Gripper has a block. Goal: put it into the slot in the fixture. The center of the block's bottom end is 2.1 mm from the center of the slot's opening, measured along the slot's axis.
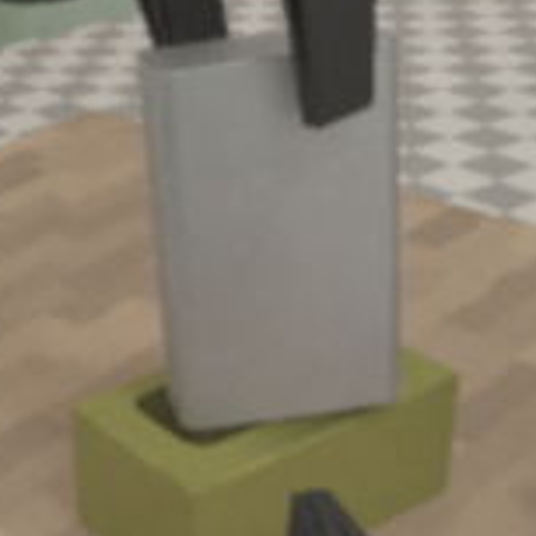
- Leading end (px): (281, 393)
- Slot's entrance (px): (248, 388)
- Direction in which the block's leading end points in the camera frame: [0.12, 0.90, 0.43]
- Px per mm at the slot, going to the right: 5.4
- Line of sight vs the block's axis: 64.1°
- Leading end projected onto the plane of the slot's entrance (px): (281, 402)
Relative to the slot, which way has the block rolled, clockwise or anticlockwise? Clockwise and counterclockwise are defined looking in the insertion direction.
Clockwise
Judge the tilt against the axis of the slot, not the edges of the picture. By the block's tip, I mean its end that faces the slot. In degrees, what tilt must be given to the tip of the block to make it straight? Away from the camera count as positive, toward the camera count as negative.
+5.2°
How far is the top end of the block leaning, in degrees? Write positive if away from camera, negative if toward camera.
+5.2°
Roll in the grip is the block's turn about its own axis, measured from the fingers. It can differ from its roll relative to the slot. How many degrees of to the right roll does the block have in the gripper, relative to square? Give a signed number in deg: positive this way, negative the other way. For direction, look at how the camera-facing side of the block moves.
-27.9
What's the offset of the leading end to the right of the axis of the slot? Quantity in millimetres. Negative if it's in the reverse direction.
6.2
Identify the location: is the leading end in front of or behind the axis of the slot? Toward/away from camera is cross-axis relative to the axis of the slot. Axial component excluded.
In front
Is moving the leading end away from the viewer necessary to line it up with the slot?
Yes
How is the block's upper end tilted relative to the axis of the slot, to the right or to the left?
Left
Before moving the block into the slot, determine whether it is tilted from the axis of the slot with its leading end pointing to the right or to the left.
Right
